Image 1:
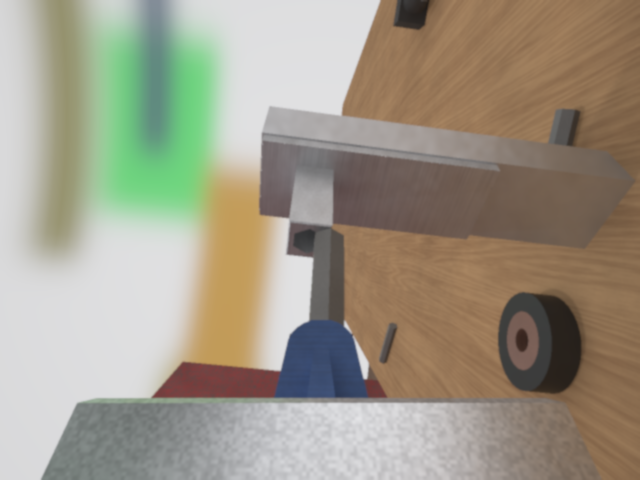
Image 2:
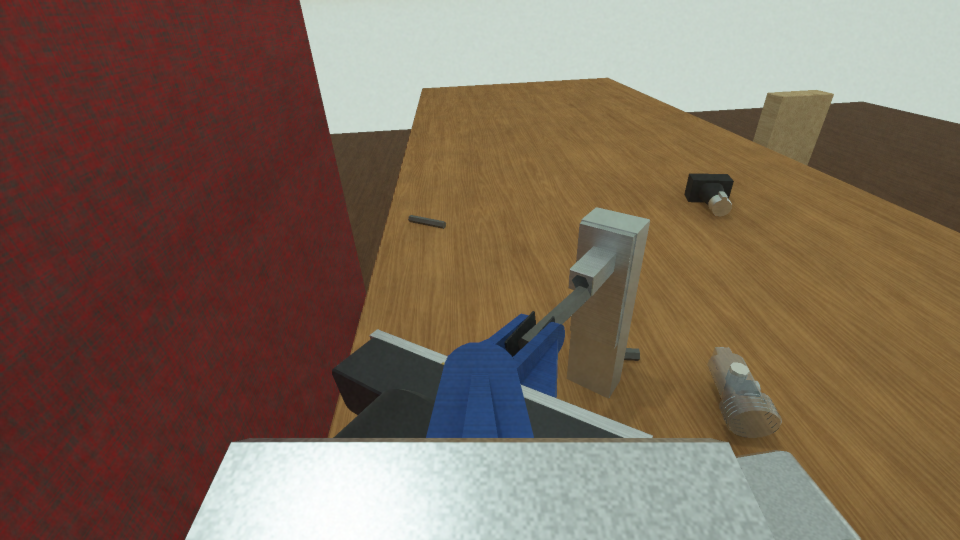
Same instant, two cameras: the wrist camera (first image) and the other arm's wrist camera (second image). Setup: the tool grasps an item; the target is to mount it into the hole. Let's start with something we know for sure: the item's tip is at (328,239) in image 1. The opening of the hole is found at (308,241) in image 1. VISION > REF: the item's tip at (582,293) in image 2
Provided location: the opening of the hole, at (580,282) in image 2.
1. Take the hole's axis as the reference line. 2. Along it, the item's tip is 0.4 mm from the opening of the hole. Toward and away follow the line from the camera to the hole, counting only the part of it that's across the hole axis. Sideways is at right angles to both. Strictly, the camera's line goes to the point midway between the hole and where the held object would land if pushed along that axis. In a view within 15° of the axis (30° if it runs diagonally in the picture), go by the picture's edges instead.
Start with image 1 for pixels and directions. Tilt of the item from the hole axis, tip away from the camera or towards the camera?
towards

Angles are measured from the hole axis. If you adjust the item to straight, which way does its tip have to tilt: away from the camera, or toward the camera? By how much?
Away from the camera, 3 degrees

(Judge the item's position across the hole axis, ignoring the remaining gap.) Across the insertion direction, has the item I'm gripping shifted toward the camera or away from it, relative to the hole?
It has shifted toward the camera.

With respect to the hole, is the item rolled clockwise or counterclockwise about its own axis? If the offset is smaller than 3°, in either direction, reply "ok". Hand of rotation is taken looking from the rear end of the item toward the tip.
ok

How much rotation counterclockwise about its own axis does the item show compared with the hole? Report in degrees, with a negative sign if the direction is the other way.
1
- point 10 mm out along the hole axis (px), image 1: (306,265)
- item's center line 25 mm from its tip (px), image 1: (326,310)
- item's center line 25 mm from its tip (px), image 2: (557,316)
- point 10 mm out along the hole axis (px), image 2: (571,292)
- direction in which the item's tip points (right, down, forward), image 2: [0.65, -0.43, 0.63]
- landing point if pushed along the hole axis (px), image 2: (583,293)
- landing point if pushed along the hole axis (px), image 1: (328,238)

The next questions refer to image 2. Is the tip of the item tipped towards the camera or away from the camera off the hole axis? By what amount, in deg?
towards, 2°
